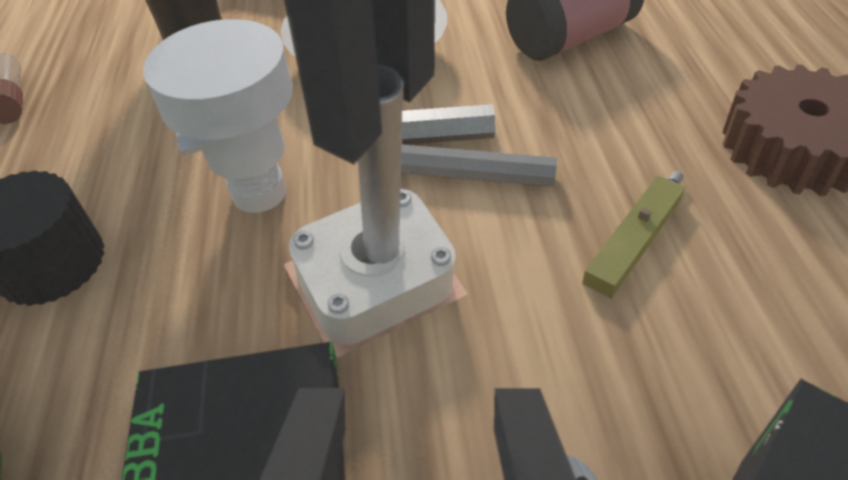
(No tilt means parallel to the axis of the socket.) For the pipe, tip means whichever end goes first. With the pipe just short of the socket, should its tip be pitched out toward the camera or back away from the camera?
Out toward the camera
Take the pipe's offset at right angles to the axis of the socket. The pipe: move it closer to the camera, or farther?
Farther
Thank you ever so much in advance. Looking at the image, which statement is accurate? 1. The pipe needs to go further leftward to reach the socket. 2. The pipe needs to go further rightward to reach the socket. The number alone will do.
1
